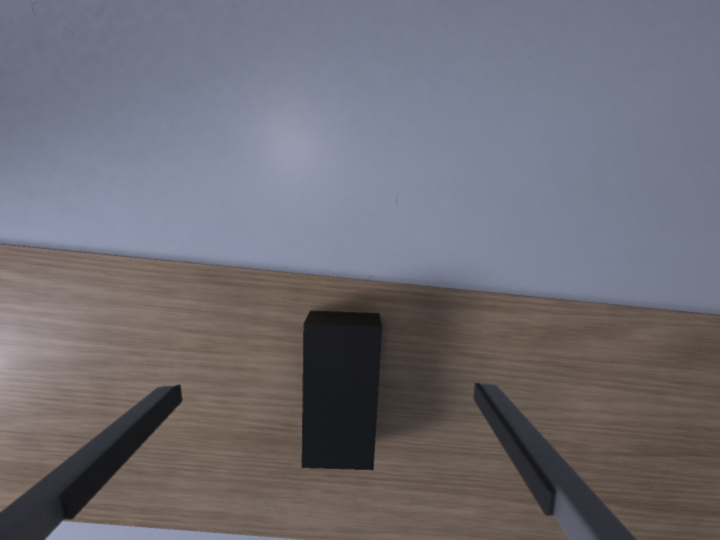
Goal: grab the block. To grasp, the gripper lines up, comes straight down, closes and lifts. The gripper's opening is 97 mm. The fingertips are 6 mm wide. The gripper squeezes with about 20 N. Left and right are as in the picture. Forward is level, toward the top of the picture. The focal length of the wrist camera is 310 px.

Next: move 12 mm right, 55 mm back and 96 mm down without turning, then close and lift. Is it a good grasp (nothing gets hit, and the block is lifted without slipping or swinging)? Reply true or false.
true

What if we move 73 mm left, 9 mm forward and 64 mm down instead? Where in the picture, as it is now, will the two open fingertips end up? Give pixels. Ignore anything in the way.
(109, 308) and (293, 307)
